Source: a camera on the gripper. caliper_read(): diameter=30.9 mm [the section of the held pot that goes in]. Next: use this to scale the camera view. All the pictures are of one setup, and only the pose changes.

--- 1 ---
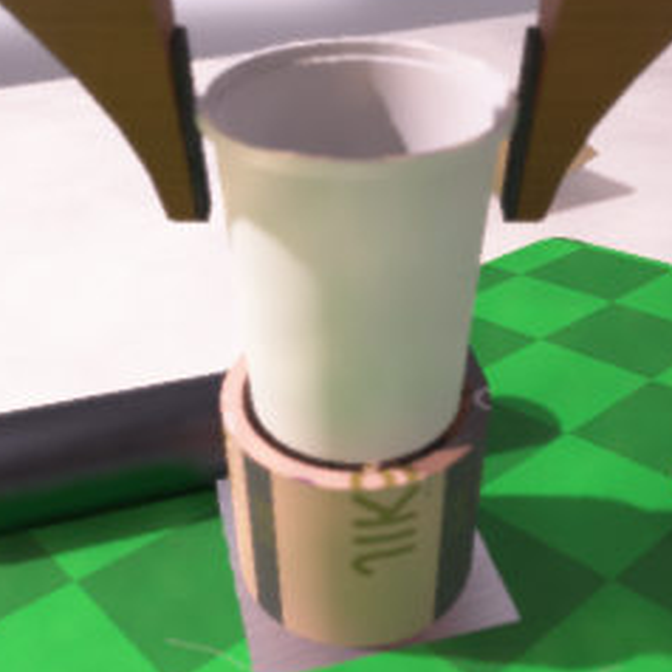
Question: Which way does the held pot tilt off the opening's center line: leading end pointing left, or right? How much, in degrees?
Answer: 0 degrees

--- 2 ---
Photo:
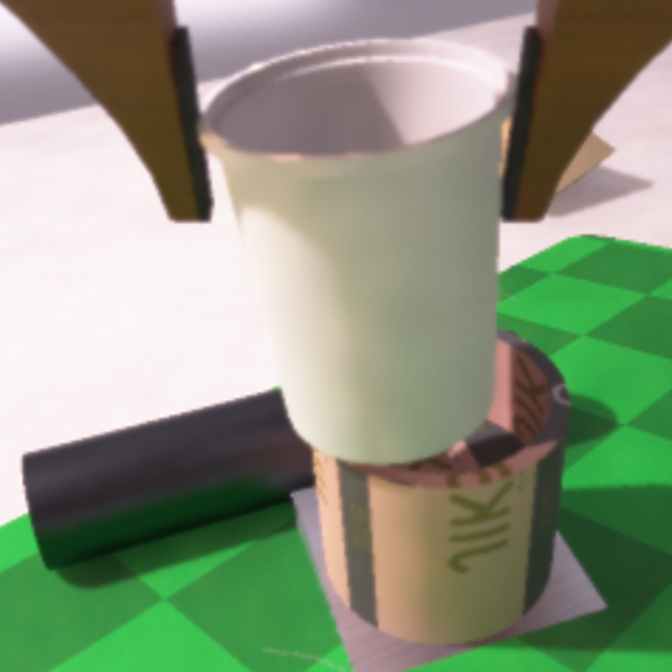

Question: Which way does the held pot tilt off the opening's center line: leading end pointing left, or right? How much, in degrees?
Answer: 4 degrees right

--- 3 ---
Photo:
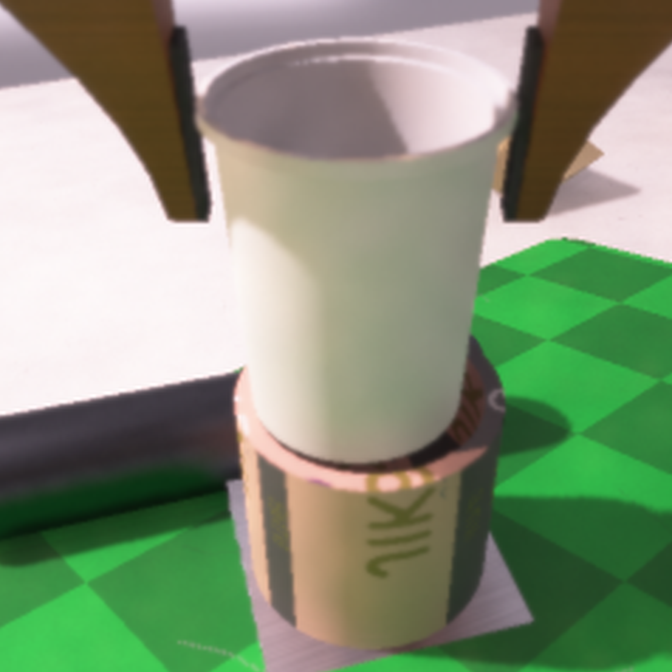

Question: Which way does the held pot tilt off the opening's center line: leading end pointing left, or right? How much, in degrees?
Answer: 0 degrees
